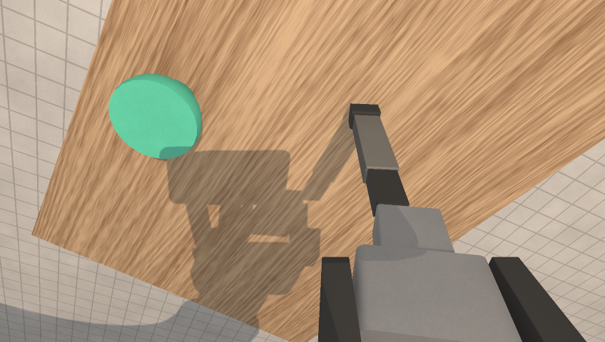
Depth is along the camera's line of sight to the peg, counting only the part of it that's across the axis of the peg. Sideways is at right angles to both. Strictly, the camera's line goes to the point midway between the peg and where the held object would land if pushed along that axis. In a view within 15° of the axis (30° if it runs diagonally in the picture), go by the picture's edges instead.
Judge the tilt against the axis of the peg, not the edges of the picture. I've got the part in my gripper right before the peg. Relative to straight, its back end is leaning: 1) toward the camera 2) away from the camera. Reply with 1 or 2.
1
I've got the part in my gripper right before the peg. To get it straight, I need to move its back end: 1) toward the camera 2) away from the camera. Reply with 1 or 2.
2
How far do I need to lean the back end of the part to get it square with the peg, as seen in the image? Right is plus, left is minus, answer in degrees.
5°
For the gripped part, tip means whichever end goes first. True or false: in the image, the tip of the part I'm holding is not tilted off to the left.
True
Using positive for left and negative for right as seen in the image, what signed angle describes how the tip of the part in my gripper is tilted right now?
-5°
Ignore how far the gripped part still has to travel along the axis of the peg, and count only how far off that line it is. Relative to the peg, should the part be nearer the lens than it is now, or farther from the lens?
Farther
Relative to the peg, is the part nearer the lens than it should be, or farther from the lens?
Nearer
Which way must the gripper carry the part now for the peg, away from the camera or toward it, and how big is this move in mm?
Away from the camera, 21 mm.
